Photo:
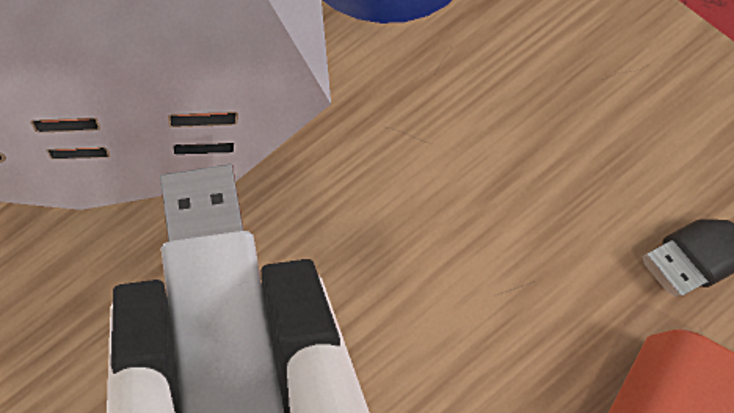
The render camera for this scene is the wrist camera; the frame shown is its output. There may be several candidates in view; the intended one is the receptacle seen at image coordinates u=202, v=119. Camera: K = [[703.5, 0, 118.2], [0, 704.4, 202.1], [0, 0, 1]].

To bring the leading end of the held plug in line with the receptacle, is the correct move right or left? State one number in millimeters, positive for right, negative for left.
+1.4
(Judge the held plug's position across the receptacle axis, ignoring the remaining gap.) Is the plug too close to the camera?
Yes.
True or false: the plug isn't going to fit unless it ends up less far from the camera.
False
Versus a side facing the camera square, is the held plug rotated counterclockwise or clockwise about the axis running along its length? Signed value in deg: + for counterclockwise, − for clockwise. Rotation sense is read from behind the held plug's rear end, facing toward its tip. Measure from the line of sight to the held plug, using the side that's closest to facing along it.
0
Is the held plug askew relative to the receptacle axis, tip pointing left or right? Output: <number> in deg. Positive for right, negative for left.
-7
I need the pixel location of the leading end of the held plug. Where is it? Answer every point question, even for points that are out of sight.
(196, 173)
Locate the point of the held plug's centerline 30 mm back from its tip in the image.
(223, 355)
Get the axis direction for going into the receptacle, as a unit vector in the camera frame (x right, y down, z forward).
[0.01, -0.94, 0.33]
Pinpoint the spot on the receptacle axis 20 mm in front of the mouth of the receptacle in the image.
(205, 217)
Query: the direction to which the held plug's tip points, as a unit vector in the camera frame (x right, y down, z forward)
[-0.10, -0.94, 0.34]
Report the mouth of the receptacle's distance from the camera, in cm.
13.9 cm
